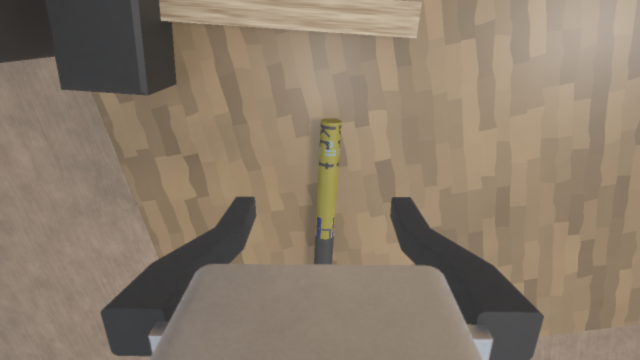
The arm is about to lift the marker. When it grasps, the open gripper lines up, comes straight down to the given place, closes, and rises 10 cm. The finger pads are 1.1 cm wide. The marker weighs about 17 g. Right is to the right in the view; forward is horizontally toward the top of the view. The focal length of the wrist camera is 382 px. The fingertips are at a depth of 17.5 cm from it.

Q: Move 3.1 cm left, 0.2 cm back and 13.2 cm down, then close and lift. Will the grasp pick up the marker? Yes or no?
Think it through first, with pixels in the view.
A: Open fingertips: (245, 134) and (324, 134)
Their height above the table: 0.6 cm
Way in: a finger hits the marker at (330, 130).
Answer: No
